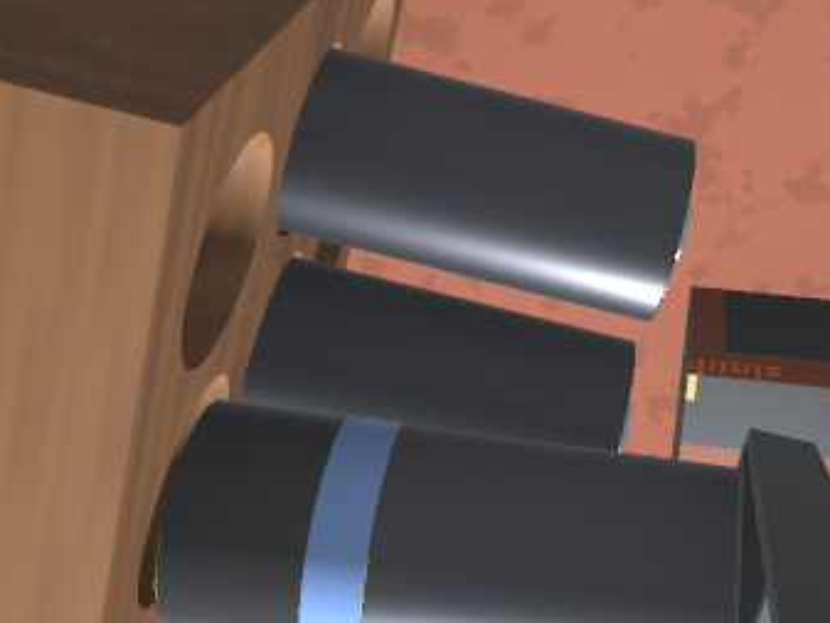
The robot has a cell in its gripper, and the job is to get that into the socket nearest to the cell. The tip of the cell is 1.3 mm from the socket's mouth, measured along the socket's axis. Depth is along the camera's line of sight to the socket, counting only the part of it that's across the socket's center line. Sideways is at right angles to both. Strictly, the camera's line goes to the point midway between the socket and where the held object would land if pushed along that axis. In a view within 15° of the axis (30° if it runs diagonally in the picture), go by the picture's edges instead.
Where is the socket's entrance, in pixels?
(186, 488)

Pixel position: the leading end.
(193, 508)

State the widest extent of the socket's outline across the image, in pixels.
247 px

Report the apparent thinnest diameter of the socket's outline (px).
44 px

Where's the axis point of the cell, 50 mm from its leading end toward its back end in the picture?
(698, 574)

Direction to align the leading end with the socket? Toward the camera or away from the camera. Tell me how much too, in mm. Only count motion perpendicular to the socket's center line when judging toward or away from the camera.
away, 0.2 mm

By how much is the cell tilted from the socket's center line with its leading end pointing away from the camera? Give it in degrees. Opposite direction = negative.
4

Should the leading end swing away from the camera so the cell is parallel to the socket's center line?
no

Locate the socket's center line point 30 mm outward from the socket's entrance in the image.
(482, 559)

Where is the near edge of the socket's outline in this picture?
(163, 482)

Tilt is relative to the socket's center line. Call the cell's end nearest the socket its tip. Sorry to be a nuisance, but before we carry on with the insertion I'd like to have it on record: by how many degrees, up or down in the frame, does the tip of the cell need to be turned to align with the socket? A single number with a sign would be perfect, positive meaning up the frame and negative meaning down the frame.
+6°

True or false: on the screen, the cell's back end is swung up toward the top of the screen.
True

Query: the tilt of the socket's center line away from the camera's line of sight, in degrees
79 degrees

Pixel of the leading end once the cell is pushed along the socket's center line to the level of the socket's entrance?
(179, 505)
